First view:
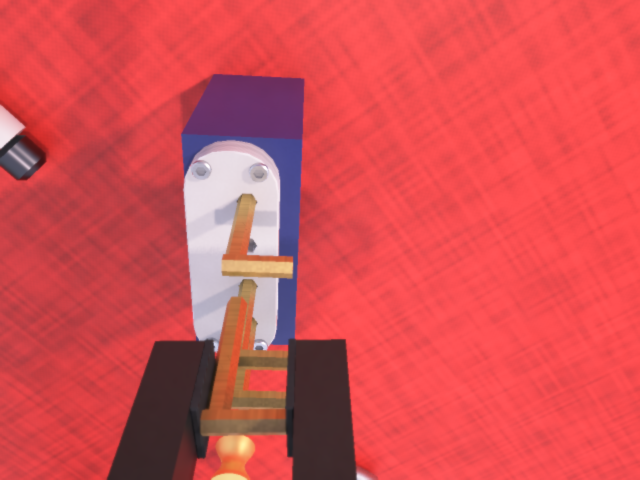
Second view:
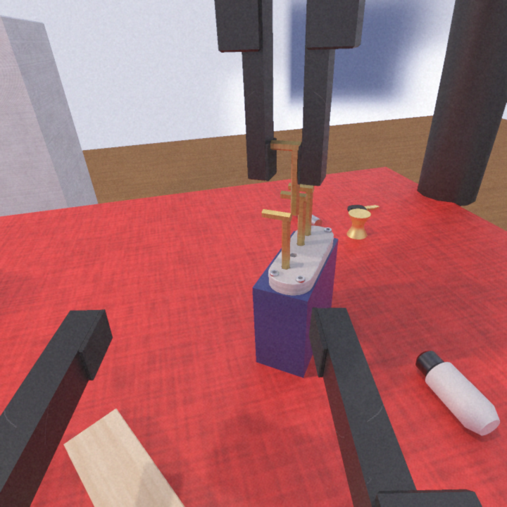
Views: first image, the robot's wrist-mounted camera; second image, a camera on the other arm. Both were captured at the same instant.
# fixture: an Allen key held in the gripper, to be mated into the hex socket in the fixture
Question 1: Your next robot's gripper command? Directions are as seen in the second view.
Roll the Allen key 2.8° clockwise, as seen from its tail end. Then guide it straight in.
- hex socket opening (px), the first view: (247, 245)
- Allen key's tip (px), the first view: (237, 302)
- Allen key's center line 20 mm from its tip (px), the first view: (227, 355)
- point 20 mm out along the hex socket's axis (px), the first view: (240, 284)
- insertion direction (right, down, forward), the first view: [-0.02, -0.51, 0.86]
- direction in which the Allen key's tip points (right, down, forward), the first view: [-0.02, -0.51, 0.86]
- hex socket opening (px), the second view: (293, 254)
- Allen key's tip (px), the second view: (294, 214)
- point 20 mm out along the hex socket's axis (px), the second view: (294, 226)
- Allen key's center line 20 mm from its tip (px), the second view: (295, 181)
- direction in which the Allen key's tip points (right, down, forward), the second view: [0.04, 0.85, 0.53]
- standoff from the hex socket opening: 28.6 mm
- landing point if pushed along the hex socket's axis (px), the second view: (293, 254)
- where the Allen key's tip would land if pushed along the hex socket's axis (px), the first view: (247, 245)
